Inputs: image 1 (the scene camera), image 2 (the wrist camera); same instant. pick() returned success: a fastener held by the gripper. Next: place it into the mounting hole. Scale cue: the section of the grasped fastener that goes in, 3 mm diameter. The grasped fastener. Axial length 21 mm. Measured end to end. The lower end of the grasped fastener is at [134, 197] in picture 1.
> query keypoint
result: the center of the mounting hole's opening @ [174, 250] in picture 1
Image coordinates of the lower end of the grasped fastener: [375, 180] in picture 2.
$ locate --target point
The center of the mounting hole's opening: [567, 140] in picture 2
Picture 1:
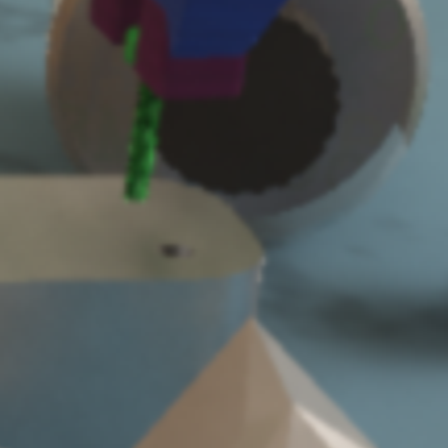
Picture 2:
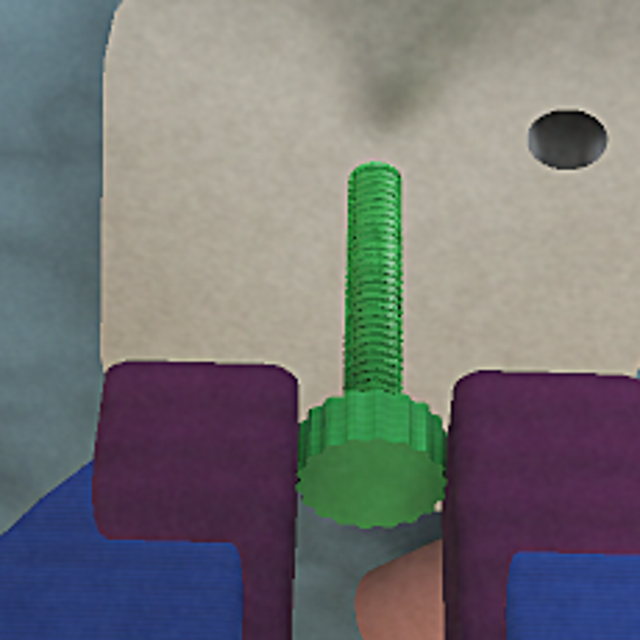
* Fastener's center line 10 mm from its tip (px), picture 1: [145, 121]
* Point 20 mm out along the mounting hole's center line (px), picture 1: [192, 86]
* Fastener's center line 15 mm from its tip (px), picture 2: [372, 392]
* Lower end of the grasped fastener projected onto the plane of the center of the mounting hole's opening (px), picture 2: [381, 143]
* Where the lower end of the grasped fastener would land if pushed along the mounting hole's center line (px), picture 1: [132, 220]

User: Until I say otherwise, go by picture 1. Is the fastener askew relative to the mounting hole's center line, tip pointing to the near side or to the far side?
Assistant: Far side

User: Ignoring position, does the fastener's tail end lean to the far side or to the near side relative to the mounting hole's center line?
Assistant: Near side

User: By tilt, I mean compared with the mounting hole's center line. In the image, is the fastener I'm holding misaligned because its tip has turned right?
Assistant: No

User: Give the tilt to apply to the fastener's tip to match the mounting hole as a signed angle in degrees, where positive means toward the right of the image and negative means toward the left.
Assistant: +2°

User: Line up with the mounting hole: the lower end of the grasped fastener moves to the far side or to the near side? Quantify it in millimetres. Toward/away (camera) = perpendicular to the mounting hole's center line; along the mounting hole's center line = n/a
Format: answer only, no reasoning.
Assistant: Near side, 8.7 mm

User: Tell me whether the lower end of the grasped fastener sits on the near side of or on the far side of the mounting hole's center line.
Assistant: Far side
